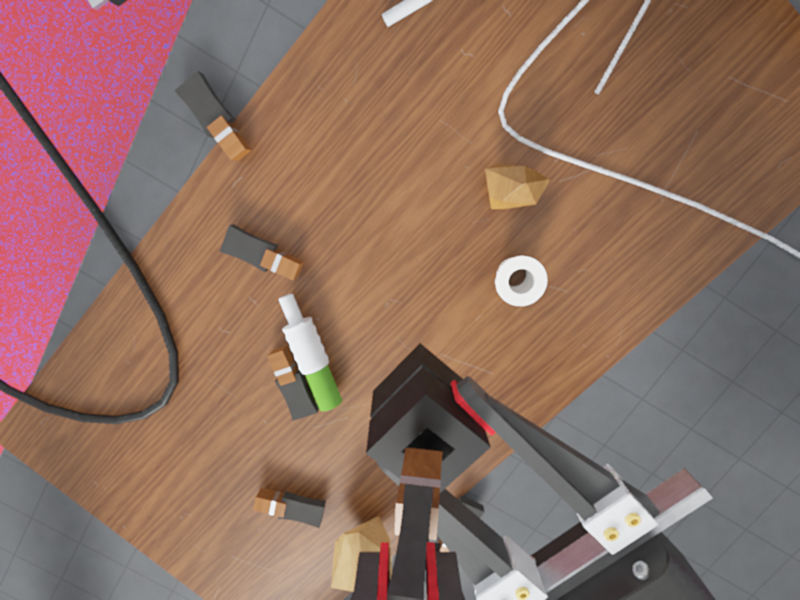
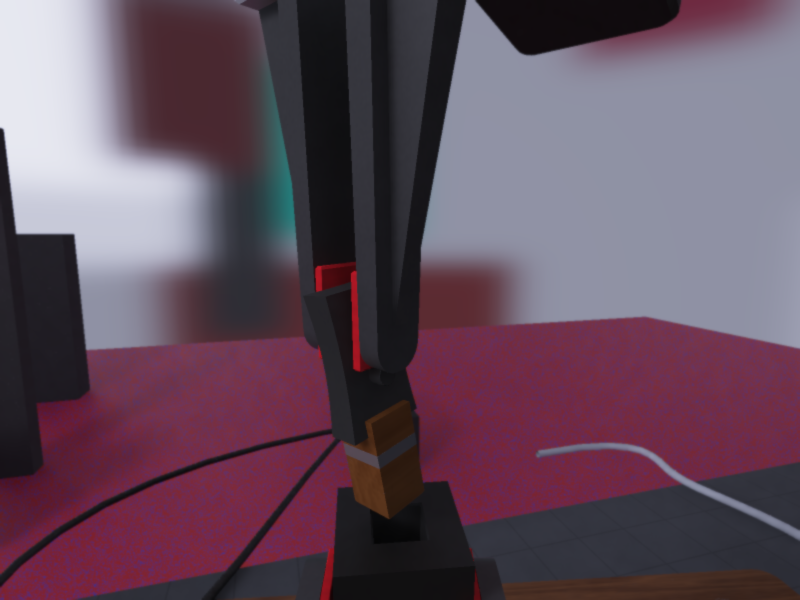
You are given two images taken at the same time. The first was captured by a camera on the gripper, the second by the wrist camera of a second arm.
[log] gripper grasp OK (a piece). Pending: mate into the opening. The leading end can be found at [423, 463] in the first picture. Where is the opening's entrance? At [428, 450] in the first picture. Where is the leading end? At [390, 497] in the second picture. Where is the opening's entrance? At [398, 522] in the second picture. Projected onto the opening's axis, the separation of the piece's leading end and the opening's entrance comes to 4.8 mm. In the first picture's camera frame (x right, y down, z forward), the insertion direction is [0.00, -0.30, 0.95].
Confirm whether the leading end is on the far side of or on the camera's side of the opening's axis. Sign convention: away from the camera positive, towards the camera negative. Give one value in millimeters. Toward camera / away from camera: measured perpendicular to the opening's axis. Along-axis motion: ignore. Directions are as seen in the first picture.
0.3
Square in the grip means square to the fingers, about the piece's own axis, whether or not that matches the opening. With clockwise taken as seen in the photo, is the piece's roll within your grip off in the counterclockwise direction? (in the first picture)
No
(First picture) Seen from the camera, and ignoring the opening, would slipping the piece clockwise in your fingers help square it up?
No
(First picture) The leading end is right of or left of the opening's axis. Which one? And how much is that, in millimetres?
left, 1.6 mm
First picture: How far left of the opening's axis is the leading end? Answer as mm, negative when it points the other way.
1.6
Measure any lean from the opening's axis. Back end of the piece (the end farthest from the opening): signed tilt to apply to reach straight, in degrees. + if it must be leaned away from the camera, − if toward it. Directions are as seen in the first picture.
-4°
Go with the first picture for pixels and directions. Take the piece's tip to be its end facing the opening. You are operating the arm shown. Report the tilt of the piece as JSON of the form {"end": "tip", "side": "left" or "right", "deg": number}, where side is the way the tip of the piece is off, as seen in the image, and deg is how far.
{"end": "tip", "side": "right", "deg": 8}
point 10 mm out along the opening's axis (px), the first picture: [430, 475]
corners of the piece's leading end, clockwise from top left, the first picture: [406, 447], [441, 451], [439, 478], [405, 474]
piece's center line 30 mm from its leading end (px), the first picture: [410, 569]
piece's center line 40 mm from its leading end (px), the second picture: [351, 290]
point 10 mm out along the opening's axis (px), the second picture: [398, 475]
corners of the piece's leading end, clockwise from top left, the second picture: [357, 502], [390, 478], [423, 492], [389, 519]
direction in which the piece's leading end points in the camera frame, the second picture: [0.16, 0.97, 0.20]
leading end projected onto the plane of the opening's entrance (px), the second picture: [390, 519]
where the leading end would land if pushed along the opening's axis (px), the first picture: [422, 451]
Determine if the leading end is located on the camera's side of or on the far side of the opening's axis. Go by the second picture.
far side
